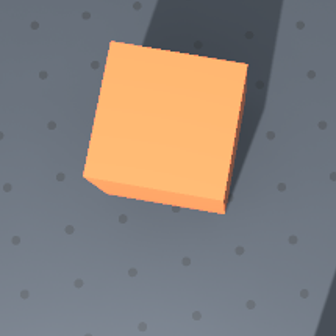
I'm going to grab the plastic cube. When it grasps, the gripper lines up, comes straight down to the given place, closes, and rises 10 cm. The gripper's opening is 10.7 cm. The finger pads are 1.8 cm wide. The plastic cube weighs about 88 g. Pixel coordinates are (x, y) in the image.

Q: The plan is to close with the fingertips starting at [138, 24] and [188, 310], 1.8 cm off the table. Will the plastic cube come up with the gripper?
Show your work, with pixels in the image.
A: Way in: clear.
The fingers overlap it by 2.8 cm from their tips.
Width at the pads: 5.0 cm
Once gripped, the pads press on it about 10° from head-on.
Weight: about 88 g
Center of mass: [172, 134], 0.6 cm horizontally from the middle of where it's gripped
The pads can hold that.
Answer: Yes.
